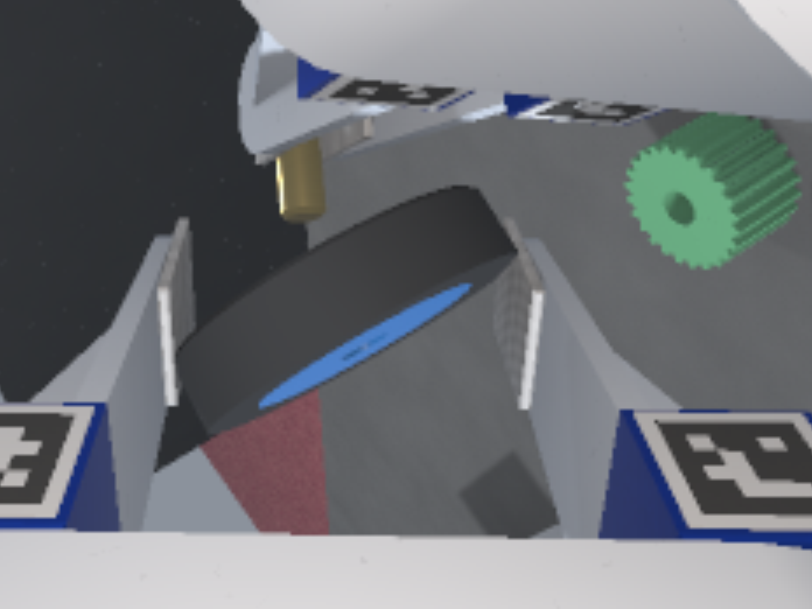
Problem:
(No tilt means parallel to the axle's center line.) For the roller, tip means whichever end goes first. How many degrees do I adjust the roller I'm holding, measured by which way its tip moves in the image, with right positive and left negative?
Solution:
24°
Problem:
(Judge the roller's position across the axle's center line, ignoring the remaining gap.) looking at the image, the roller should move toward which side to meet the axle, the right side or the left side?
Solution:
the left side
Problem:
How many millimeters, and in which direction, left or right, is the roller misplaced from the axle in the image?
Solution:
2.4 mm, right
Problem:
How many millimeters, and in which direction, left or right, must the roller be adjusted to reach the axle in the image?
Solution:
2.4 mm, left
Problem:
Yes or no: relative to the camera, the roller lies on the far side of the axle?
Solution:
No
